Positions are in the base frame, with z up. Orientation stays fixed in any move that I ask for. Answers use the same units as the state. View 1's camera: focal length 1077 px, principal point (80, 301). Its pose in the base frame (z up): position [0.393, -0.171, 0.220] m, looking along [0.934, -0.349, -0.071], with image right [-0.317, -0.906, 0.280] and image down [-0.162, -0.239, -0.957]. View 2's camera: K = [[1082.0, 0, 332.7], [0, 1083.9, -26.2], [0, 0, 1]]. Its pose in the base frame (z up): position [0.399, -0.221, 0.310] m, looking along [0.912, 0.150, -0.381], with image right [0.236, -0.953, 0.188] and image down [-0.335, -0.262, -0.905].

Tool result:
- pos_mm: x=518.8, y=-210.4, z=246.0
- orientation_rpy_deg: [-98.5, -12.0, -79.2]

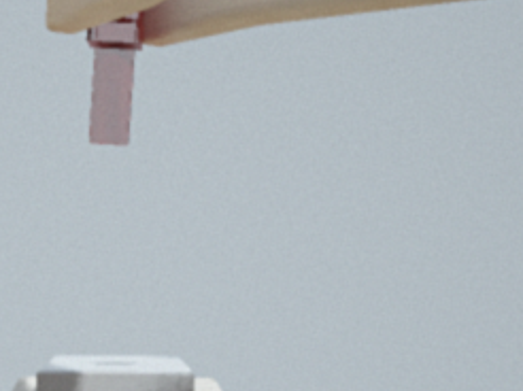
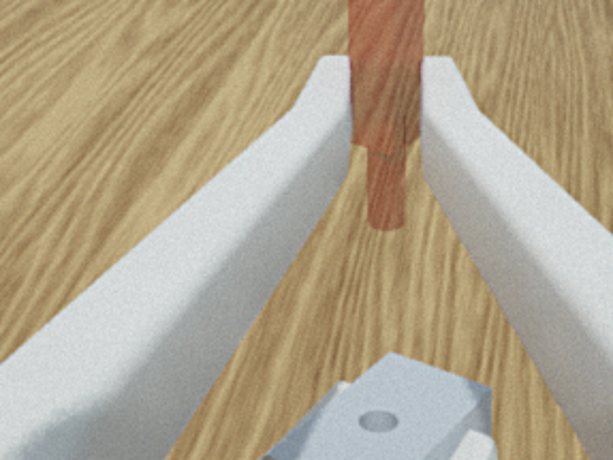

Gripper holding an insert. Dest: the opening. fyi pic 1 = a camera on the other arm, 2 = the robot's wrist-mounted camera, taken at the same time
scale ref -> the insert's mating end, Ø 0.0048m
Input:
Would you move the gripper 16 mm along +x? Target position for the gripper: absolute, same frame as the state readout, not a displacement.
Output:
x=534.8, y=-210.4, z=246.0
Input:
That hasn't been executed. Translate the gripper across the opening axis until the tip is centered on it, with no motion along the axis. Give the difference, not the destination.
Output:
x=-3.0, y=0.5, z=0.4
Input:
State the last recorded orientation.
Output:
[-98.5, -12.0, -79.2]
